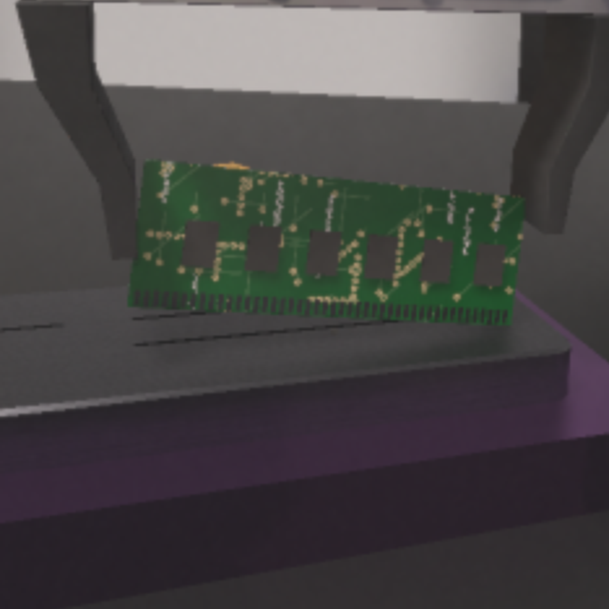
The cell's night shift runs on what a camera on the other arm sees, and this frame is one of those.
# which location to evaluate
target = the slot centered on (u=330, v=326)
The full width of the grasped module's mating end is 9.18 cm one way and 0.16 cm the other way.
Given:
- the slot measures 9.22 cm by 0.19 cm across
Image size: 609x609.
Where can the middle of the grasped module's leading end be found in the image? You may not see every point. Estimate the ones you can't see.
[331, 316]
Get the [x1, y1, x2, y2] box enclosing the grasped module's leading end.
[137, 306, 502, 325]
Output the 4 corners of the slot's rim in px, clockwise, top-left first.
[142, 342], [494, 310], [496, 312], [142, 345]
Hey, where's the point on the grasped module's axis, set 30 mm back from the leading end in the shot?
[347, 190]
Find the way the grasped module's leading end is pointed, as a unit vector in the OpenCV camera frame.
[-0.12, 0.99, 0.00]
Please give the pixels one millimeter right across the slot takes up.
4.1
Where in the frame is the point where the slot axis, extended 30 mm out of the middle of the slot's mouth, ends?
[332, 209]
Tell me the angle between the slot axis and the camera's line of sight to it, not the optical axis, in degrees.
69°
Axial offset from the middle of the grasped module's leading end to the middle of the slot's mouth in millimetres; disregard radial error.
6.3 mm
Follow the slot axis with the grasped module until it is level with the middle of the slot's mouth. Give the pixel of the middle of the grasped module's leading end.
[331, 342]
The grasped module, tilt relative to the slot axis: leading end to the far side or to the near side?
Near side
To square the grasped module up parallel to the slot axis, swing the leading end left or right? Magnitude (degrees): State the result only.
Right, 6°
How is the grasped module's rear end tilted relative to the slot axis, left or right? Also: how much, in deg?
Right, 6°
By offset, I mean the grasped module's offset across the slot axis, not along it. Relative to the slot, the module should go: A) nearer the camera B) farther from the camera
B
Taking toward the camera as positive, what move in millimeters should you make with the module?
-9.9 mm
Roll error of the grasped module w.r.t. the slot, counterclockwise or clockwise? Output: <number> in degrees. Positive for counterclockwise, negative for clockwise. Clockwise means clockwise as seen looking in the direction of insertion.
-1
